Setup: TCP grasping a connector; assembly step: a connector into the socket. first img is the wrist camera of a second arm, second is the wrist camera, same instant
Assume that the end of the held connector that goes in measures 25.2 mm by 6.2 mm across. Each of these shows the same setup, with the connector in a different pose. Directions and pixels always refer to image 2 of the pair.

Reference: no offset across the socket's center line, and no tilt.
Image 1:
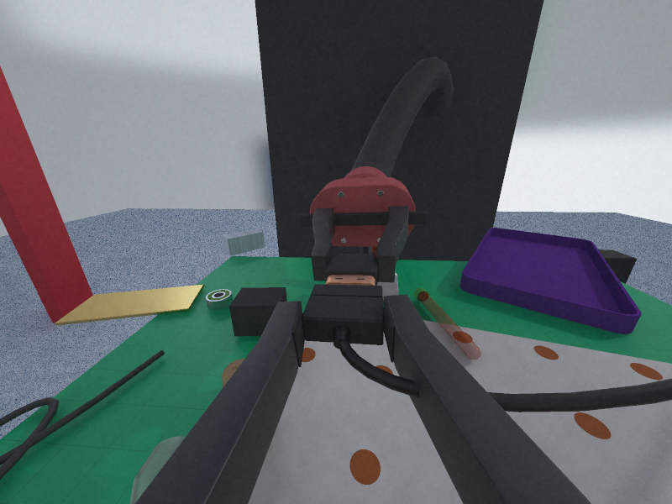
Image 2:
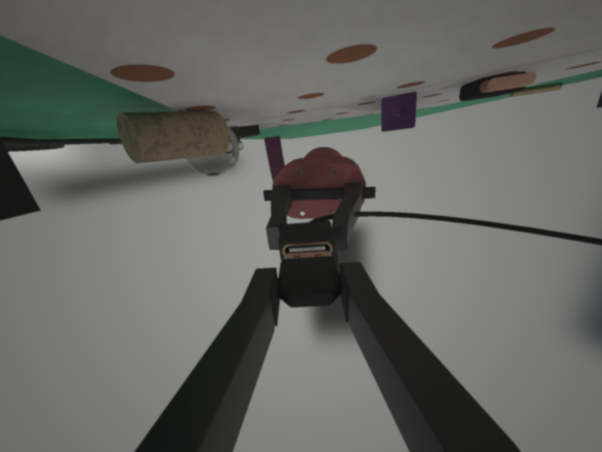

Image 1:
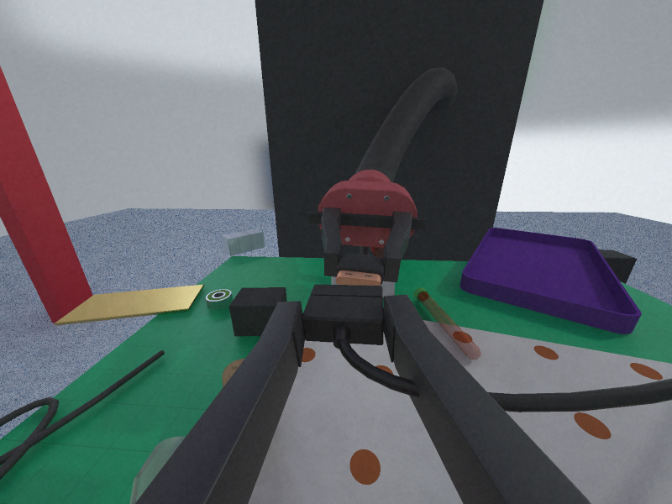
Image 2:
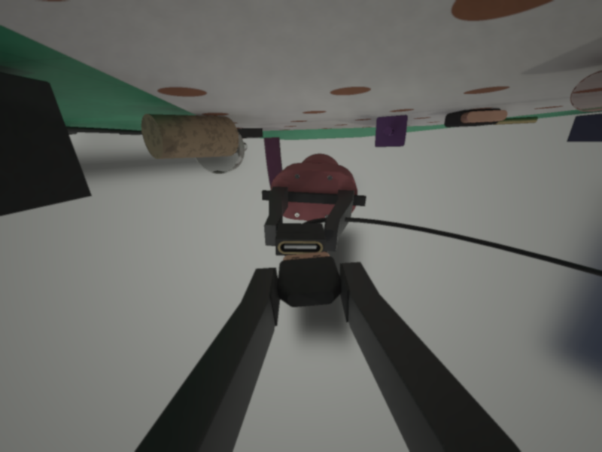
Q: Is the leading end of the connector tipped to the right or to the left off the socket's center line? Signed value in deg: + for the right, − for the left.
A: -2
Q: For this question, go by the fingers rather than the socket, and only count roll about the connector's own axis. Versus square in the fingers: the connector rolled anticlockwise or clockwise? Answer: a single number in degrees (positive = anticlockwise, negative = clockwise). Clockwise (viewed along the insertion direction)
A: 0
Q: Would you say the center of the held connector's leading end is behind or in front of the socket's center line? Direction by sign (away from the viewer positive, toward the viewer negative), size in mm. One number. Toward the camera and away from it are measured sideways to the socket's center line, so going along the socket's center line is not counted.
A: -5.7
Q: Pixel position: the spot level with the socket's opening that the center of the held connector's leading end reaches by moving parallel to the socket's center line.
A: (305, 239)
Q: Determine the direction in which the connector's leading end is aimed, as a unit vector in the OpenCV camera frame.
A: [-0.04, -0.39, 0.92]

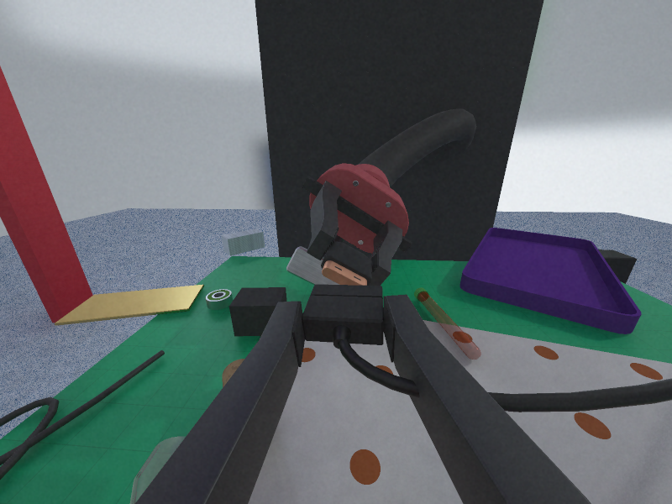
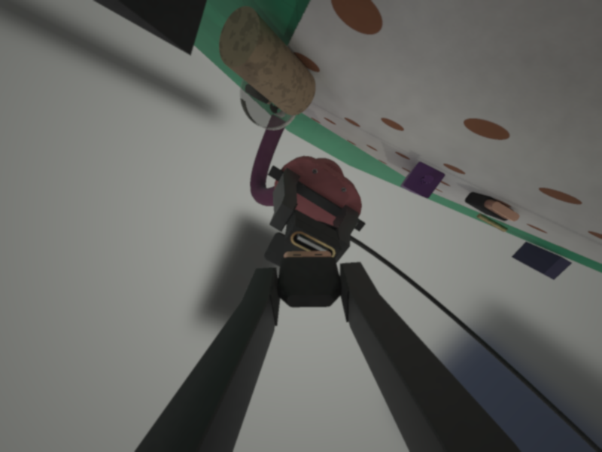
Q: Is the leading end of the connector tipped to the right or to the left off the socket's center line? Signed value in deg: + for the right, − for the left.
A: 0
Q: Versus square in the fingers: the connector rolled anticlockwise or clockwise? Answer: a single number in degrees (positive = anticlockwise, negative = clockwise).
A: -4
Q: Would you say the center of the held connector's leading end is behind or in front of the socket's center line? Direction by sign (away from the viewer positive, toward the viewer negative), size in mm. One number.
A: 0.0
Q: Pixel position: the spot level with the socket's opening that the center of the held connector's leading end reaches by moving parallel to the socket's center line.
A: (307, 246)
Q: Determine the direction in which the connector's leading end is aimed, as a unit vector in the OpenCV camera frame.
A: [-0.01, -0.47, 0.88]

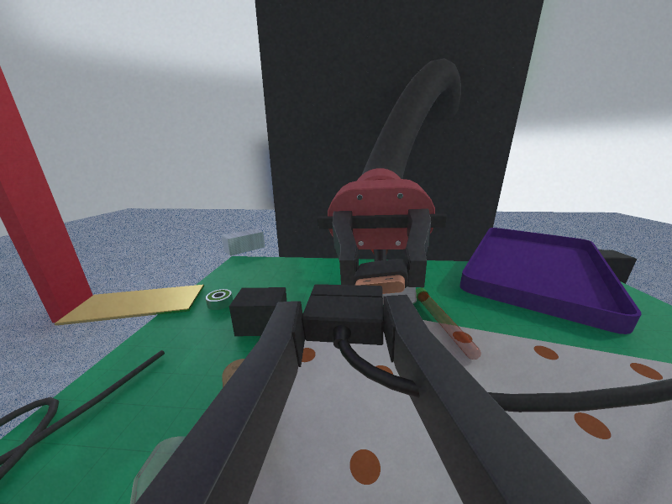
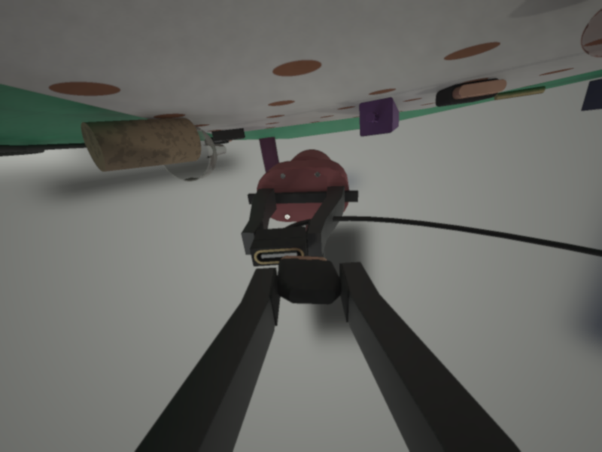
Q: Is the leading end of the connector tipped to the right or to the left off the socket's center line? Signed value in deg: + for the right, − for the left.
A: -4
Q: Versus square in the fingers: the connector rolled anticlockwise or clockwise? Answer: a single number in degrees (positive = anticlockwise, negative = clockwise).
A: -10
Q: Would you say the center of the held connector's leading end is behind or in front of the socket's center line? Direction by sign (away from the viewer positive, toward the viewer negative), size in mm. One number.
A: -1.8
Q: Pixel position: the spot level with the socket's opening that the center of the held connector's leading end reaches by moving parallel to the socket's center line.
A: (303, 254)
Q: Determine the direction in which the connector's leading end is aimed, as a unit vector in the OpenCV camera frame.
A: [-0.09, -0.30, 0.95]
